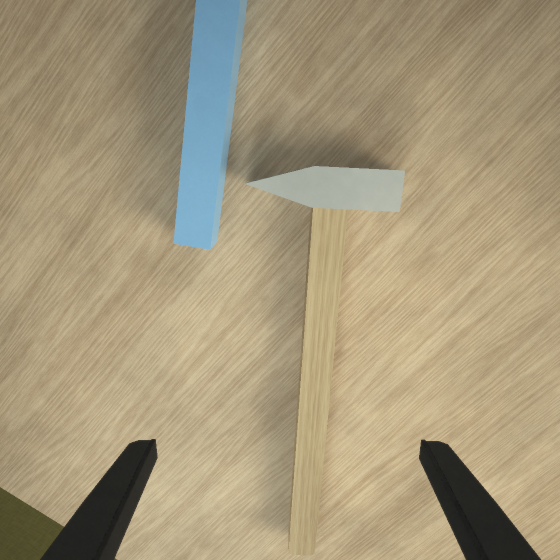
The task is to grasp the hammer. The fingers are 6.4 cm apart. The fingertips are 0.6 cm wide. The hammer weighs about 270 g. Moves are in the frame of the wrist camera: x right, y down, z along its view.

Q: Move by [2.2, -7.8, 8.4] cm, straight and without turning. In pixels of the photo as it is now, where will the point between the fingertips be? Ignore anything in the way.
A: [333, 200]

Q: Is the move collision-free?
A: Yes.
